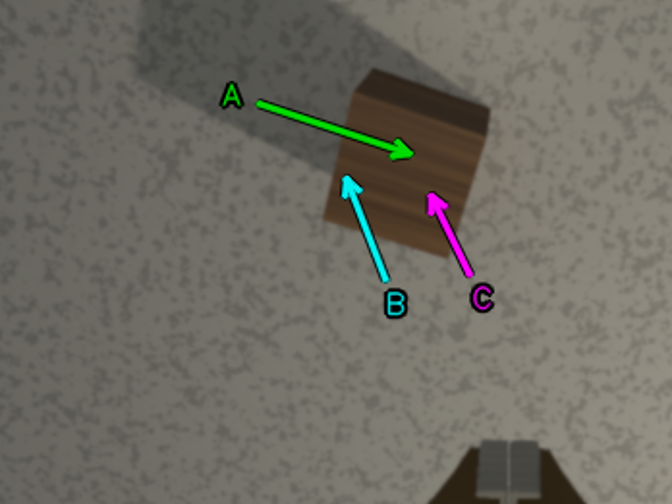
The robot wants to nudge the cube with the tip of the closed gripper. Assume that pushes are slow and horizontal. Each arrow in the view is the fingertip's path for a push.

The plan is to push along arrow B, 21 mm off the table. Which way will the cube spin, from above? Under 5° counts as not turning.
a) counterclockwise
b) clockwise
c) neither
b
